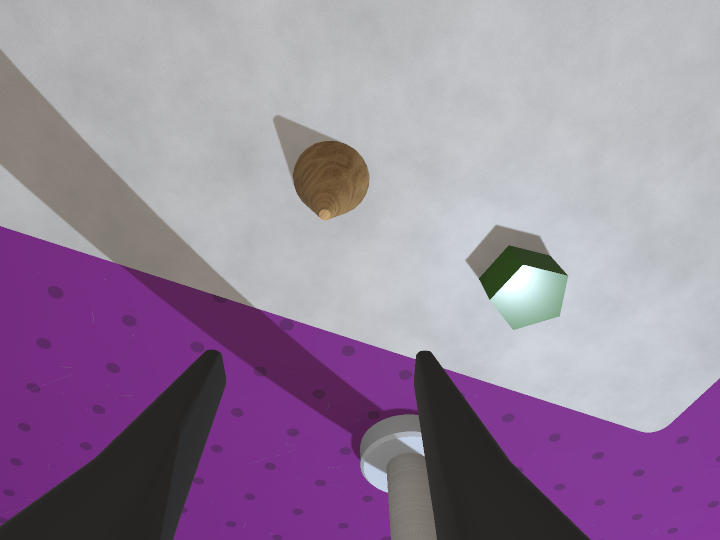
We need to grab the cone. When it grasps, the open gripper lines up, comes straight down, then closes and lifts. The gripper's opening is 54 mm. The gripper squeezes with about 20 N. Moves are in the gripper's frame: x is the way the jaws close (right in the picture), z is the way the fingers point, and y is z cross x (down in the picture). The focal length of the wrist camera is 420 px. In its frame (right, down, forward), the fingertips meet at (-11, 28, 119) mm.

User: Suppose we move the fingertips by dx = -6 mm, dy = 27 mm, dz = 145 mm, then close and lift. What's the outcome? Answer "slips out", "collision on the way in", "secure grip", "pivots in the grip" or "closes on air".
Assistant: closes on air
